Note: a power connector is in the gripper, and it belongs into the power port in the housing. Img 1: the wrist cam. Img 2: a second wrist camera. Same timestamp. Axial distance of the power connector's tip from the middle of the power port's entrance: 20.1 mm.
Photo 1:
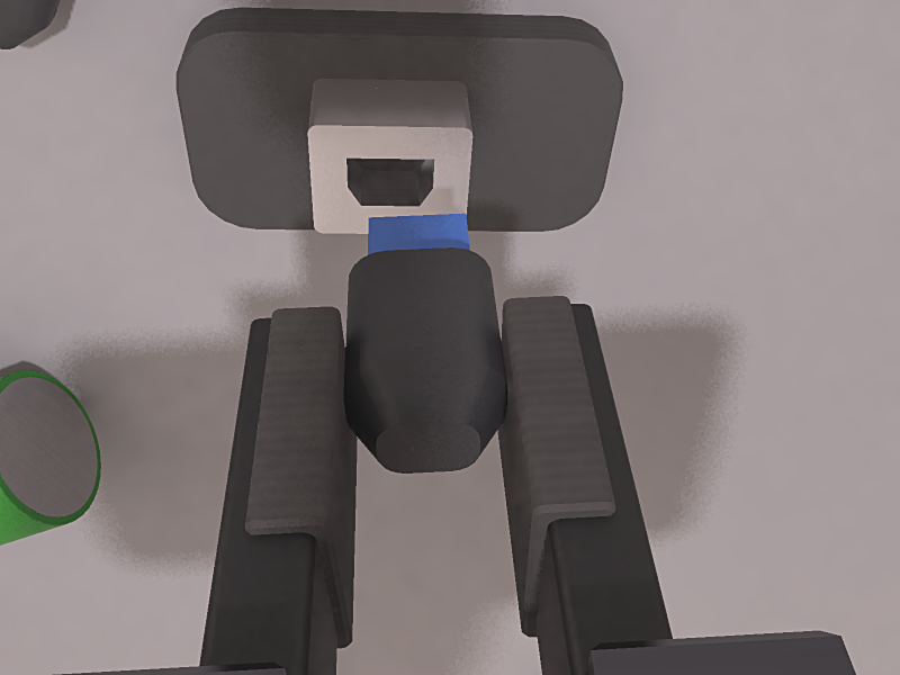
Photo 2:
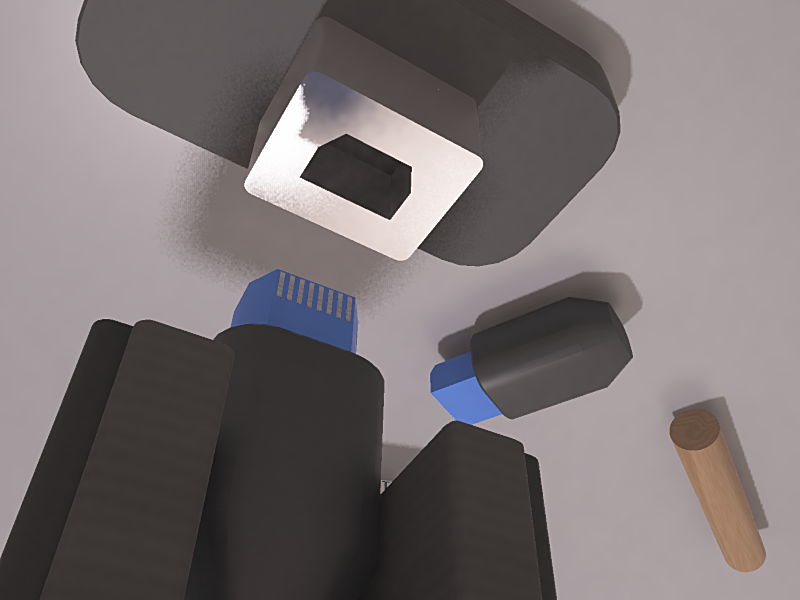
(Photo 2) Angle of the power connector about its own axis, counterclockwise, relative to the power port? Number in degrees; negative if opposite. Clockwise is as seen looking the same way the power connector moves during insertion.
4
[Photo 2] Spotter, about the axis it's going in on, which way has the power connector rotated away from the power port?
Counterclockwise
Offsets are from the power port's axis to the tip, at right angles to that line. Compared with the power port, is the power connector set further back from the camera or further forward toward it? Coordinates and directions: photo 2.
Further back
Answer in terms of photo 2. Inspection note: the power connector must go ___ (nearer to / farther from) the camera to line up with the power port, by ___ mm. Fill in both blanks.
Nearer to, 3.3 mm
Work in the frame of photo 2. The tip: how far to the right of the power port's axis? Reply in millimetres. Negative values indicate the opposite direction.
-5.2
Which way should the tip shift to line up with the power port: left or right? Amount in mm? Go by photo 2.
Right, 5.2 mm
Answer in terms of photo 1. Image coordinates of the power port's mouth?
[390, 182]
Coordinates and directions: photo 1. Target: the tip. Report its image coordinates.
[418, 239]
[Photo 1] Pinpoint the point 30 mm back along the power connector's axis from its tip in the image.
[426, 410]
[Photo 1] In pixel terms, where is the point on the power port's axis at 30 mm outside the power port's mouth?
[392, 318]
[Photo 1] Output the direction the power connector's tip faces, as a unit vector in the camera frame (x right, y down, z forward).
[-0.06, -0.70, 0.72]
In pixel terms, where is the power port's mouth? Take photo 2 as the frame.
[362, 175]
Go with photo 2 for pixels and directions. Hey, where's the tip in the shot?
[302, 305]
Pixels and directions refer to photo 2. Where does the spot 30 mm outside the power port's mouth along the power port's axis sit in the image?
[348, 360]
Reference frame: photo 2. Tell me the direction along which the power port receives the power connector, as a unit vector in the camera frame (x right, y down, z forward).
[0.01, -0.70, 0.71]
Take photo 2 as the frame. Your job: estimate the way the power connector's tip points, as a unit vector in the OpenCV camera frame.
[0.02, -0.71, 0.71]
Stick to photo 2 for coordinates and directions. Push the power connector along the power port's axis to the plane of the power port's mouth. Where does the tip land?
[318, 192]
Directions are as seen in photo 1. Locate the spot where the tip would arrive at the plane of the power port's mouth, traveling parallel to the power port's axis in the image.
[414, 154]
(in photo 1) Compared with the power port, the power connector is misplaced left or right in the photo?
Right
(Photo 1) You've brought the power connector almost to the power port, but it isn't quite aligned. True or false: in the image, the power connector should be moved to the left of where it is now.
True
